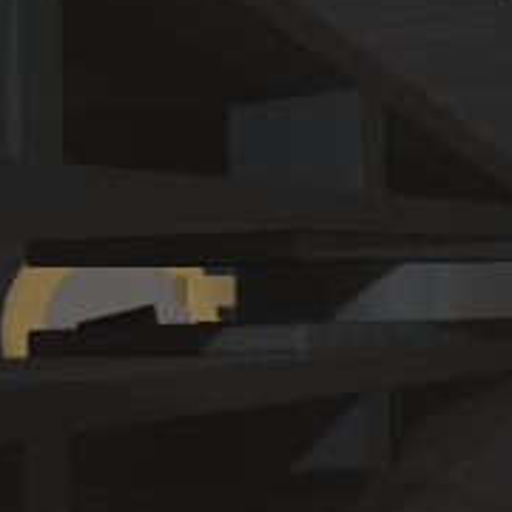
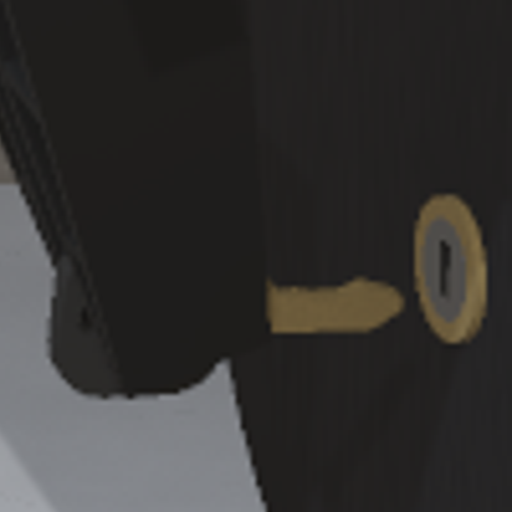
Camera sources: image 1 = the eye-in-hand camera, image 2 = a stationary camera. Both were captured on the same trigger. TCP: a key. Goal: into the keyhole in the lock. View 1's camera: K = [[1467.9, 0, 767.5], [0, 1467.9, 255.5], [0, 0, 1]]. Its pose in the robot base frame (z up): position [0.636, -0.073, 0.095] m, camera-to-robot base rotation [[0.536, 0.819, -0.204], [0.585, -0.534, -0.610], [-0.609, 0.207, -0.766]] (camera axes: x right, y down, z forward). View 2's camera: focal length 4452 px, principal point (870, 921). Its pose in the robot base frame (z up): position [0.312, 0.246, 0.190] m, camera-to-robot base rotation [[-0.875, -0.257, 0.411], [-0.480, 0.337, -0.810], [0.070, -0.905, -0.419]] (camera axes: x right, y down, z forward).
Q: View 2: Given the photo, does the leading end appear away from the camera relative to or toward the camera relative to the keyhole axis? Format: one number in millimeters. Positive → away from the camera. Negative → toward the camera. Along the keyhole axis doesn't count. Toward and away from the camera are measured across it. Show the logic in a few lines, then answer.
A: View 2: leading end at (397, 299), keyhole at (444, 269)
View 1: leading end at (186, 290), keyhole at (119, 328)
Let g be the gap along the axis, d the offset away from view 2's camera, and s the offset downward in view 2
s ≈ 2.9 mm
In view 2 it looks 5.8 mm out along the axis: 0.91 g + 0.41 d = 5.8
In view 1 it looks -3.0 mm across the axis (down is positive): 0.84 d - 0.55 s = -3.0
Solving: g = 7.1 mm, d = -1.7 mm
Answer: -1.7
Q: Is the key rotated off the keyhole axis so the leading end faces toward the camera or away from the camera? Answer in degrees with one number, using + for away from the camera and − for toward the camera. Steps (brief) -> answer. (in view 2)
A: Leading end at (397, 299)
30 mm back along its center line: (154, 310)
If it were straight, that would be at (153, 322)
The difference has a component of 1.5 px toward the camera
At about 3.13 px/mm, that's 1.5 / 3.13 = 0.5 mm
Its rear end leans asin(0.5 / 30) = 1° that way, so its leading end points away from the camera
Answer: 1
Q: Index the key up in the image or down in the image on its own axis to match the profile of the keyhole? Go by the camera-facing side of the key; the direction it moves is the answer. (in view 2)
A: up
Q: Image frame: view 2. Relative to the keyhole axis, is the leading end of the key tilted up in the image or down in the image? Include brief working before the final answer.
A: Leading end at (397, 299)
30 mm back along its center line: (154, 310)
If it were straight, that would be at (153, 322)
The difference has a component of 12.5 px up in the image
At about 8.97 px/mm, that's 12.5 / 8.97 = 1.4 mm
Its rear end leans asin(1.4 / 30) = 3° that way, so its leading end points down in the image
Answer: down
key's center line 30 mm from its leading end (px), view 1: (413, 289)
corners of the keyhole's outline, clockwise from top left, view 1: (76, 322), (154, 303), (161, 334), (83, 355)
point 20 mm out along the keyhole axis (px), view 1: (260, 329)
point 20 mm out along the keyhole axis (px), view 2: (286, 284)
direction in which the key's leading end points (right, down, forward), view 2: [0.86, -0.11, 0.50]
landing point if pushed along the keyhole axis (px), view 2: (453, 294)
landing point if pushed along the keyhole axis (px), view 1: (139, 291)
